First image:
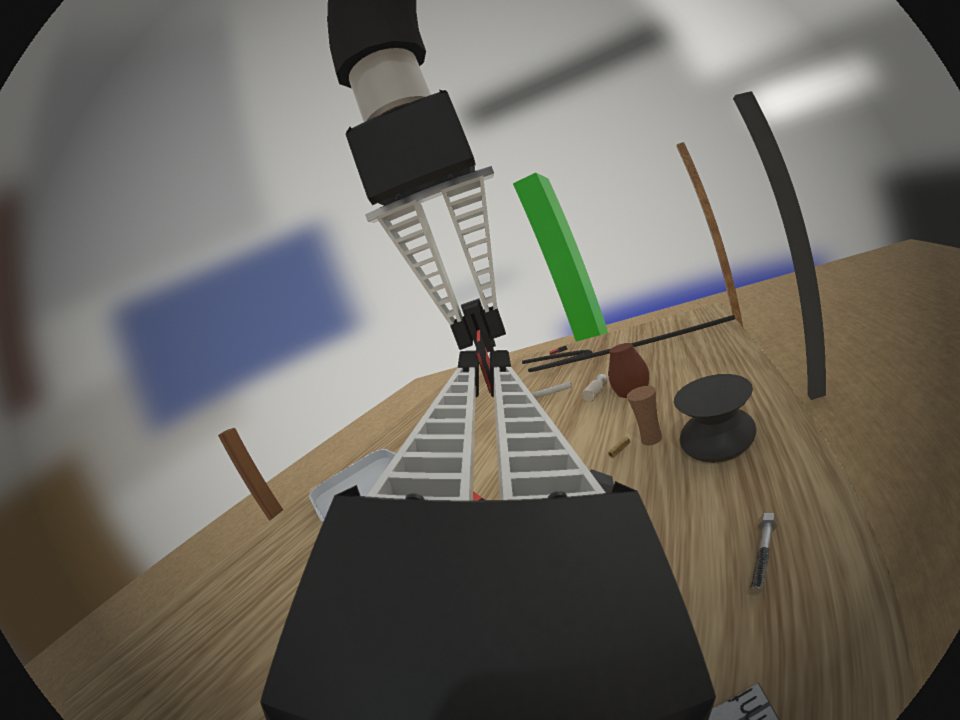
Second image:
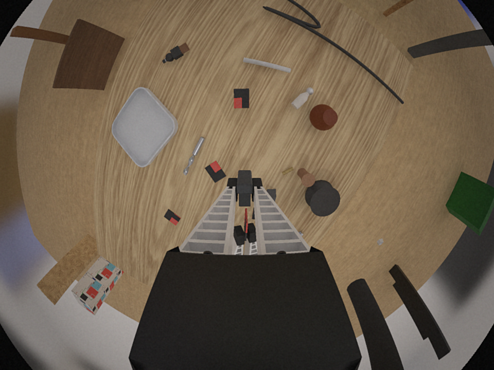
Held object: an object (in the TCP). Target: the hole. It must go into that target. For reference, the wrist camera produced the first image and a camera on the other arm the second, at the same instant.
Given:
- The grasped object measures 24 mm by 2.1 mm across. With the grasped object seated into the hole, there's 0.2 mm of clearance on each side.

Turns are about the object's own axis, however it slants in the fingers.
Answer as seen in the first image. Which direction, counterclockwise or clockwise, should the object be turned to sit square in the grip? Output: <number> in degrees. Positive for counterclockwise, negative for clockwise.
-16
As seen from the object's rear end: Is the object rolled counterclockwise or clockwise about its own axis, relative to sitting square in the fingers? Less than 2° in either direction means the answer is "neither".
Counterclockwise
